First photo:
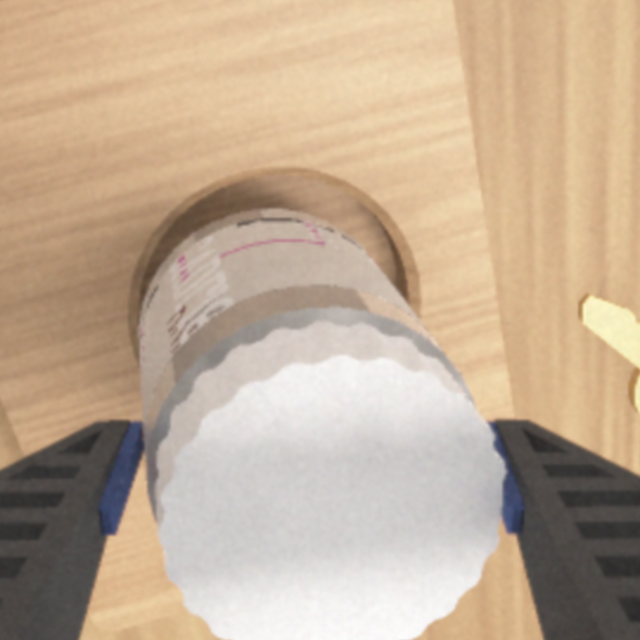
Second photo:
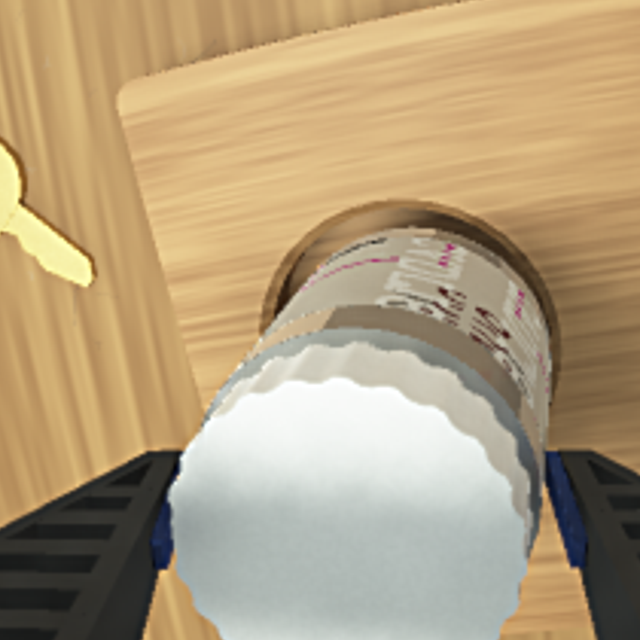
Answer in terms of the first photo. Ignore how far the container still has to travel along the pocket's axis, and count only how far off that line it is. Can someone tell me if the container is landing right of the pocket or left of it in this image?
It's landing left of it.
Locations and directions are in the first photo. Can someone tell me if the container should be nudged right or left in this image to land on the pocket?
It should be nudged right.
